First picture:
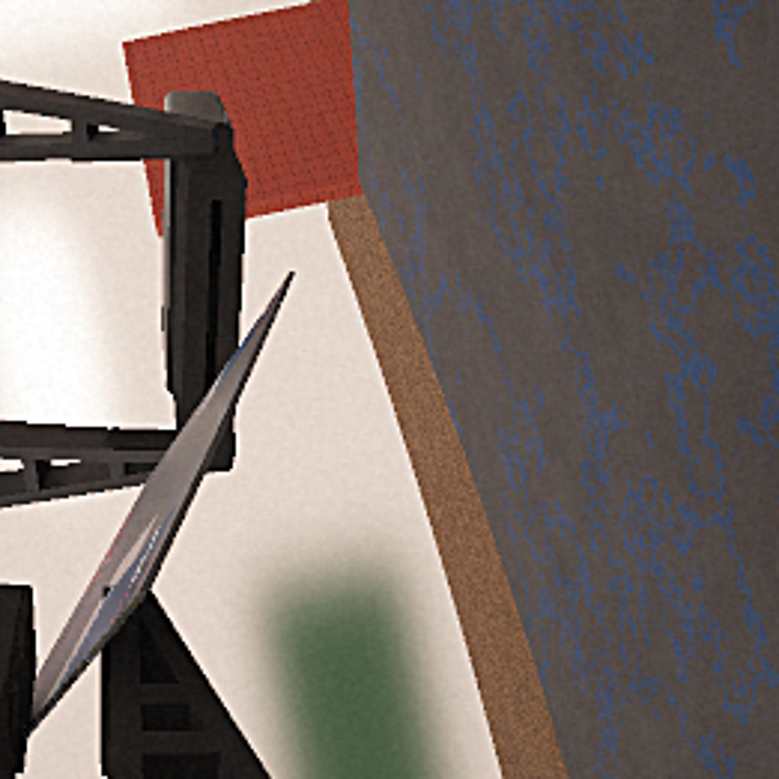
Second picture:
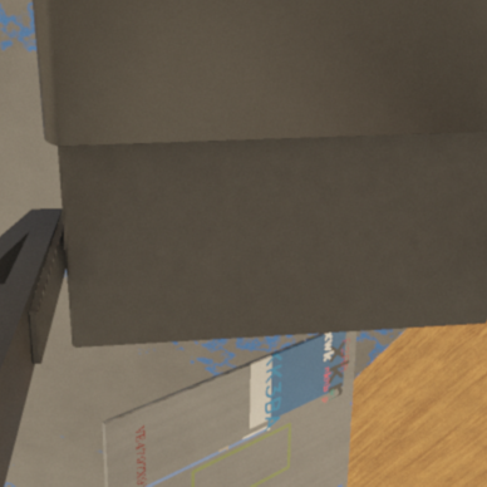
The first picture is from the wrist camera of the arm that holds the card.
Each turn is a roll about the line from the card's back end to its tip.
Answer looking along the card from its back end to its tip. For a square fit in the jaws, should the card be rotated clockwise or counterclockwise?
counterclockwise
